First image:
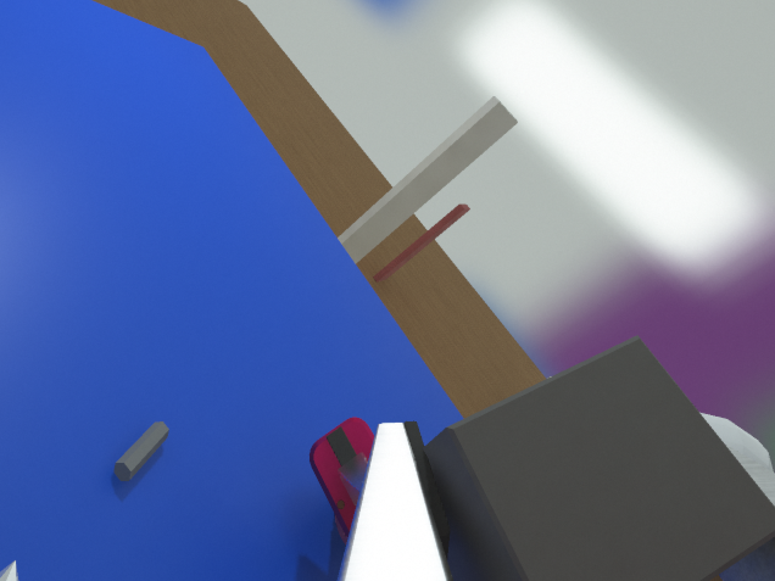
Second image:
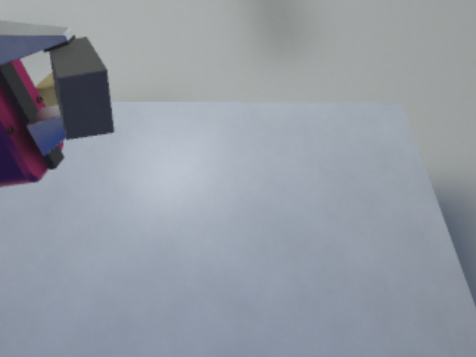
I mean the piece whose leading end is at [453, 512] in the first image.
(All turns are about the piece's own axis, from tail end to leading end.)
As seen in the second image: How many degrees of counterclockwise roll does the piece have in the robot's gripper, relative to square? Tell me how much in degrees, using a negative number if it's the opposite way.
-19.1
